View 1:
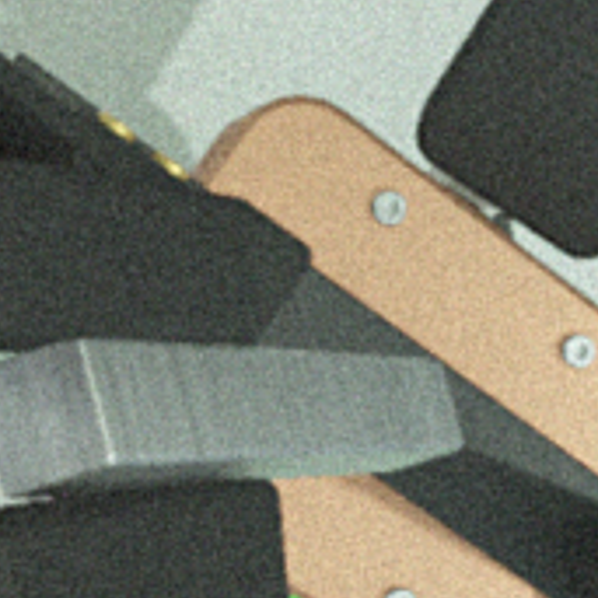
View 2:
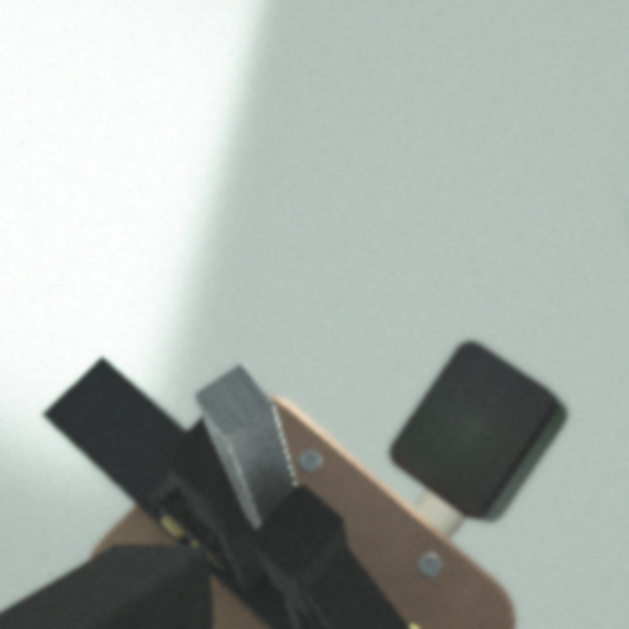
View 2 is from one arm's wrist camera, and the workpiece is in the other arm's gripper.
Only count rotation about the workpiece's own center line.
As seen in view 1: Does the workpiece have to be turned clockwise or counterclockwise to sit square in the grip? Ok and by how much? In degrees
13° clockwise
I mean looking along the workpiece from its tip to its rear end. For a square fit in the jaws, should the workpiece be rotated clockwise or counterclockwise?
counterclockwise
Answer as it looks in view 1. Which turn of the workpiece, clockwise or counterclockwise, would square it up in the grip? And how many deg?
13° clockwise
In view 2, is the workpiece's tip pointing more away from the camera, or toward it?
toward
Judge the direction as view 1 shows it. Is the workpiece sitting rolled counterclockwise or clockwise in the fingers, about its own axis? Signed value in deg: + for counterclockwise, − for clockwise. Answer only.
13
